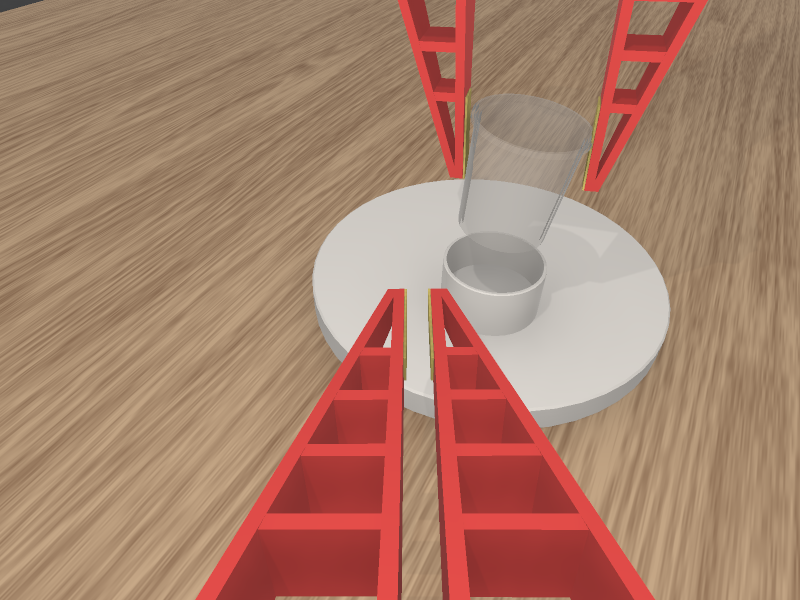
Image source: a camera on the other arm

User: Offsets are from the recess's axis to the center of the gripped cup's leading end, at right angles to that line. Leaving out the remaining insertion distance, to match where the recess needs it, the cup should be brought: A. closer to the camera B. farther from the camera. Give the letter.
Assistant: A

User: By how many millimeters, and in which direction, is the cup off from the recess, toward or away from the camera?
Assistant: 3.9 mm away from the camera

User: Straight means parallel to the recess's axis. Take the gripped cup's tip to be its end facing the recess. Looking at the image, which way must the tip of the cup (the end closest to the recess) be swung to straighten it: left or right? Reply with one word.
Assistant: right

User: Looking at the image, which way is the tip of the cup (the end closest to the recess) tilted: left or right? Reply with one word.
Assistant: left

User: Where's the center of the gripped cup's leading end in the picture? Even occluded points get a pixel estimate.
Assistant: [501, 224]

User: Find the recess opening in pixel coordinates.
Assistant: [495, 260]

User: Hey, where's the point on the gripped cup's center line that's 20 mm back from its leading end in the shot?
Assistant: [516, 177]

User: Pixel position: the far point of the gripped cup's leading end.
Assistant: [505, 201]

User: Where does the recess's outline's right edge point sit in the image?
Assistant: [544, 267]

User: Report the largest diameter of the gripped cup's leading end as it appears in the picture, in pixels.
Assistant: 88

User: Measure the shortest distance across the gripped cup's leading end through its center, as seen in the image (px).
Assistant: 50

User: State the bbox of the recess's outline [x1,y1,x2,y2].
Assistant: [447, 232, 544, 292]

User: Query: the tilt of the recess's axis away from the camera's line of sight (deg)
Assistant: 52

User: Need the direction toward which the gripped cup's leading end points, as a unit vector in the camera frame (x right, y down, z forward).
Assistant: [-0.12, 0.71, 0.69]

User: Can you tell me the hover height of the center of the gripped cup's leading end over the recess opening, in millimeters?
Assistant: 13.7

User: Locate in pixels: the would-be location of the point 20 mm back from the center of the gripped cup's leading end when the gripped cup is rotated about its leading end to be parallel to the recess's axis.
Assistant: [509, 176]

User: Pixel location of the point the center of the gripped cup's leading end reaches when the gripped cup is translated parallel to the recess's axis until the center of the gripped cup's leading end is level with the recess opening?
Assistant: [496, 254]
